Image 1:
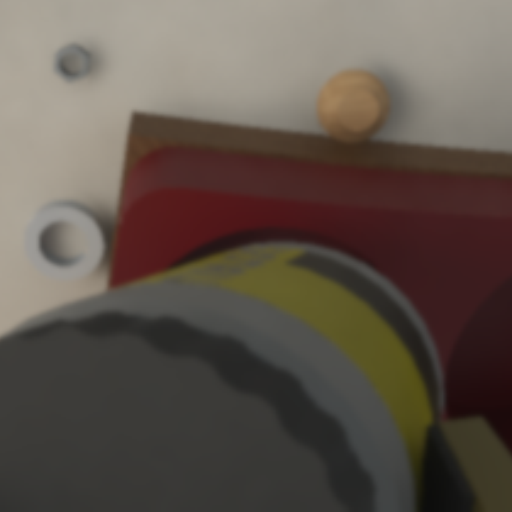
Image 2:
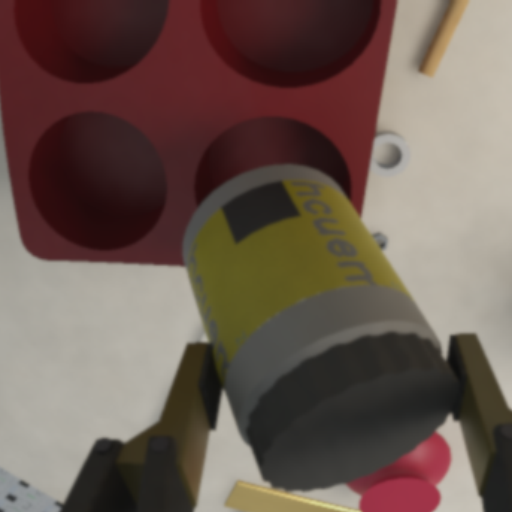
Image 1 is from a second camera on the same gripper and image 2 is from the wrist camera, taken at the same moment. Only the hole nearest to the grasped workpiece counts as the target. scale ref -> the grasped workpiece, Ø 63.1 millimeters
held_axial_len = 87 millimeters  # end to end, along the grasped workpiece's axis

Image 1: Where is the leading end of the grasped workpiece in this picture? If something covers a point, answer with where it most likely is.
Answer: [284, 394]

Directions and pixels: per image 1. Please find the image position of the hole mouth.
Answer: [267, 355]

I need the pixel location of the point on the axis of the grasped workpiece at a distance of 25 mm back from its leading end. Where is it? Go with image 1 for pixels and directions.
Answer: [250, 429]

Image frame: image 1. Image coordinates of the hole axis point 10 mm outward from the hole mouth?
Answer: [272, 376]

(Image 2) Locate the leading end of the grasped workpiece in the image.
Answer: [266, 235]

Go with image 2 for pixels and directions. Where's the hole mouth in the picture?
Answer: [272, 192]

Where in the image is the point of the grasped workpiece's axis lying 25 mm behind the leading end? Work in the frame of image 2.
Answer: [288, 281]

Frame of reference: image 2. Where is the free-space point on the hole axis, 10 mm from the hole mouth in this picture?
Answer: [270, 202]

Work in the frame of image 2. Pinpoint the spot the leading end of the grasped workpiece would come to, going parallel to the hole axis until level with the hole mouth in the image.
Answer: [272, 204]

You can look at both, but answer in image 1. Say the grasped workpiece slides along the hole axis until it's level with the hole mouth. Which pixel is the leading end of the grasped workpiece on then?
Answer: [269, 335]

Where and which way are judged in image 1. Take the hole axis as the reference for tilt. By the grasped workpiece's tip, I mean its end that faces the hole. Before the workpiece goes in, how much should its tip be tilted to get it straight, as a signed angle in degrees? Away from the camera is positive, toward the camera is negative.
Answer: -19°

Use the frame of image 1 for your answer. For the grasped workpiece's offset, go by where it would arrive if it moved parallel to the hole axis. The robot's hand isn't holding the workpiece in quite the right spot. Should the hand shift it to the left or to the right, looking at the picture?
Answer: It should shift it to the left.

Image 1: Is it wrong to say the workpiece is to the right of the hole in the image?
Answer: No

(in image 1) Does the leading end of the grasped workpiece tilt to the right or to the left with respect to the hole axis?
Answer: right

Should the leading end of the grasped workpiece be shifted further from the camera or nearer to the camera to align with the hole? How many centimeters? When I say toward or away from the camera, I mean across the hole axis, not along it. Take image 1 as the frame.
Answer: further, 0.51 cm

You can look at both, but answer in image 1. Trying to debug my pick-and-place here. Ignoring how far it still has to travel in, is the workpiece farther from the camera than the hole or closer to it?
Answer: Closer
